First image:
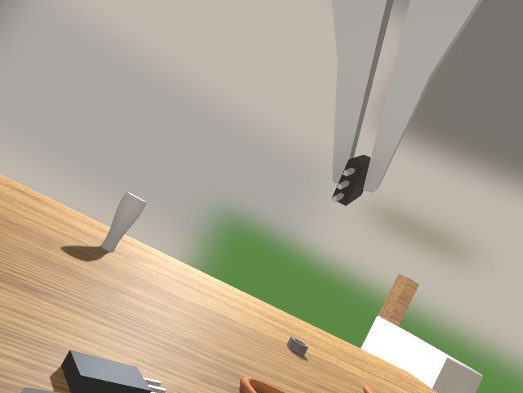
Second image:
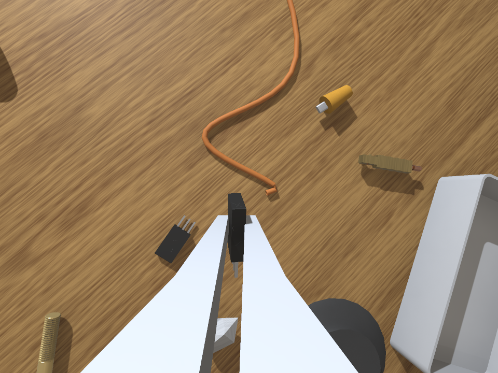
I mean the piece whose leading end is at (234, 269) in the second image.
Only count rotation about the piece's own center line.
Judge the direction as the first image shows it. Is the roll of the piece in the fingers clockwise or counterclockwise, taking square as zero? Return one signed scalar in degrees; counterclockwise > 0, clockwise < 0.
-10

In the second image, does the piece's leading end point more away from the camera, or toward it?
Away

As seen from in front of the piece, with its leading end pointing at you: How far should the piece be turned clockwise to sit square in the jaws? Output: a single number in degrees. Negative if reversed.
-10

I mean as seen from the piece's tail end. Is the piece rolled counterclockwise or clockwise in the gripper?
Counterclockwise
